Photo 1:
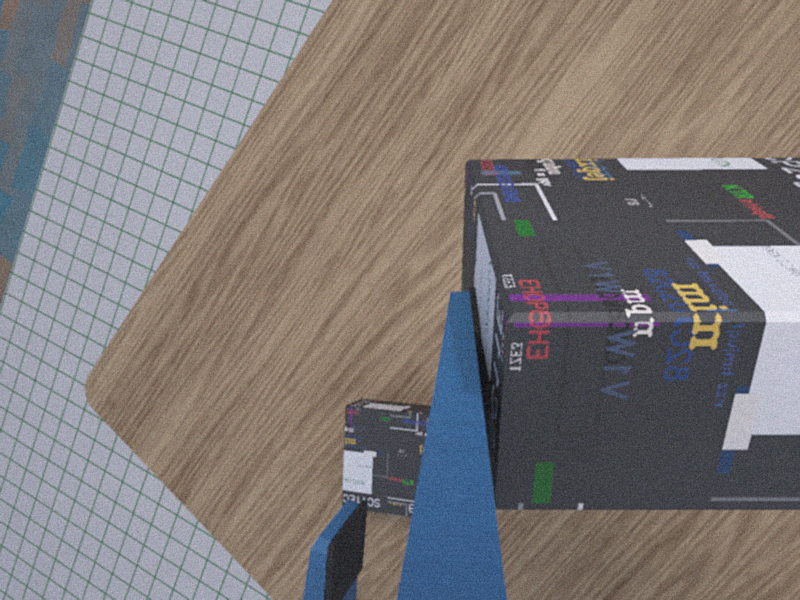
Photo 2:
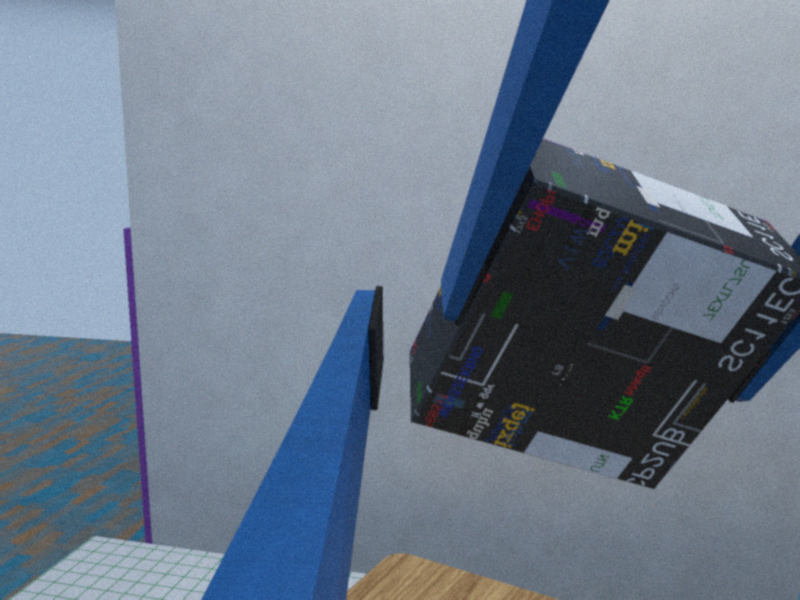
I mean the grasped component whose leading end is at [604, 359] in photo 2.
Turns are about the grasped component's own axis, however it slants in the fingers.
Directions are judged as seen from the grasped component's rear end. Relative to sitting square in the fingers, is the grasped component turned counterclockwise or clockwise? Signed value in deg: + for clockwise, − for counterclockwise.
-2
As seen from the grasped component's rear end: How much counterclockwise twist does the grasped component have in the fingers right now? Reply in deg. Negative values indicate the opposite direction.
2
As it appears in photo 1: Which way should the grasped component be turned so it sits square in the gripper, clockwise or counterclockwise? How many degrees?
2° clockwise
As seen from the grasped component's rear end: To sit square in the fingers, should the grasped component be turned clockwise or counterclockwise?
clockwise
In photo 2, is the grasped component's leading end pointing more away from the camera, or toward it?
toward
